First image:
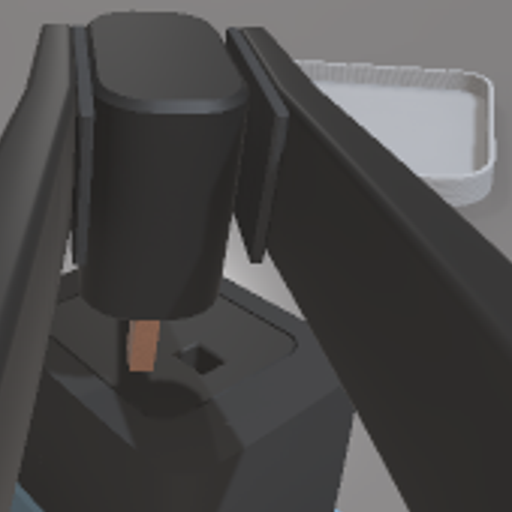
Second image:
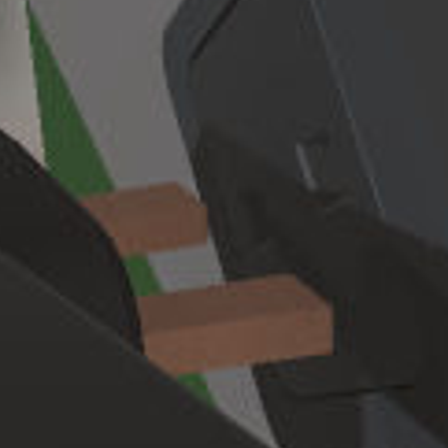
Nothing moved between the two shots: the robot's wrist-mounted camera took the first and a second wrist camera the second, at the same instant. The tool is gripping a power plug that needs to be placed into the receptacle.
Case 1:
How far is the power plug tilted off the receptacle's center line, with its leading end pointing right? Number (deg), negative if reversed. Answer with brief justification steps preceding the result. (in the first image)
Leading end at (134, 320)
50 mm back along its center line: (159, 74)
If it were straight, that would be at (125, 63)
The difference has a component of 32.7 px right
At about 6.3 px/mm, that's 32.7 / 6.3 = 5.2 mm
Its tail end leans asin(5.2 / 50) = 6° that way, so its leading end points left
Final answer: -6
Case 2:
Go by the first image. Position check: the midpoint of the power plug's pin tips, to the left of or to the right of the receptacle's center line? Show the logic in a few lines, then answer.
Leading end at (134, 320), receptacle at (161, 331)
Gap along the axis ≈ 3.4 mm
Pushed straight in, it lands at (134, 335)
Its miss has a component of 26.7 px left
Scale that way ≈ 5.35 px/mm
Offset = 26.7 / 5.35 = 5.0 mm
Final answer: left
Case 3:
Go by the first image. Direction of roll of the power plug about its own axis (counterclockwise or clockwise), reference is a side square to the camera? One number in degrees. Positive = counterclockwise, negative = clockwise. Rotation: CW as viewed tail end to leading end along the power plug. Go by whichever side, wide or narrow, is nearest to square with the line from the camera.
9
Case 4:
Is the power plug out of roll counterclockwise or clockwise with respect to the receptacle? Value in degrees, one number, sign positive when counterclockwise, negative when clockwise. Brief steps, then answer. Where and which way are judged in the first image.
Across its leading end, its midline runs from (123, 320) to (145, 320)
Matched to the receptacle, that would run from (125, 324) to (143, 317)
So it's rolled about 32° clockwise
Final answer: -32
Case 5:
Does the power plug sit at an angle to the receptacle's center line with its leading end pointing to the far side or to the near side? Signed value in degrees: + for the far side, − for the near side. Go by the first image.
6
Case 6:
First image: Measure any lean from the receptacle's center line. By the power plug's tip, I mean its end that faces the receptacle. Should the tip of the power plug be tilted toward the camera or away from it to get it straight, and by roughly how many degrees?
Toward the camera, 6°
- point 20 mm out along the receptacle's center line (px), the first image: (161, 240)
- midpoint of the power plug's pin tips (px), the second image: (250, 256)
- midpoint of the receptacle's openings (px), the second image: (284, 194)
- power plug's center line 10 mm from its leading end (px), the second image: (131, 275)
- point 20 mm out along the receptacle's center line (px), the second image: (39, 242)
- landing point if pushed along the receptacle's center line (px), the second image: (293, 248)
